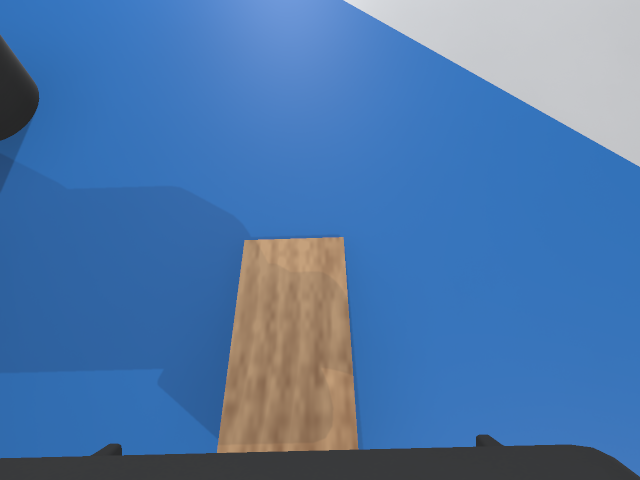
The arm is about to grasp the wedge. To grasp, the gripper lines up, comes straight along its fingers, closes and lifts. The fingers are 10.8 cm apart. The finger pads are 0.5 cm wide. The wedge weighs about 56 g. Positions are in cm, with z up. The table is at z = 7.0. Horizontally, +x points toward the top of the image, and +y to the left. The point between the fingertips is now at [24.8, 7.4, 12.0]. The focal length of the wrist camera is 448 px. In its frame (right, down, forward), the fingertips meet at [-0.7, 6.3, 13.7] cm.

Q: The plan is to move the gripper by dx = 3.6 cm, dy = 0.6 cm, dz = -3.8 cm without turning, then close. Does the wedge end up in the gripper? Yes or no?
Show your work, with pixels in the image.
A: Open fingertips: [160, 344] and [421, 337]
Their height above the table: 1.2 cm
Way in: clear.
The fingers overlap it by 1.6 cm from their tips.
Width at the pads: 4.5 cm
Once gripped, the pads press on it head-on.
Weight: about 56 g
Center of mass: [292, 369]
The pads can hold that.
Answer: Yes

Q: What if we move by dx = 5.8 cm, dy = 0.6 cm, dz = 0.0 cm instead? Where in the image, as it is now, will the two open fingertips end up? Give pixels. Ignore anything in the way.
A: [129, 269] and [438, 260]

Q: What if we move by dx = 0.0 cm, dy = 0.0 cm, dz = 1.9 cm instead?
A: [91, 457] and [497, 447]
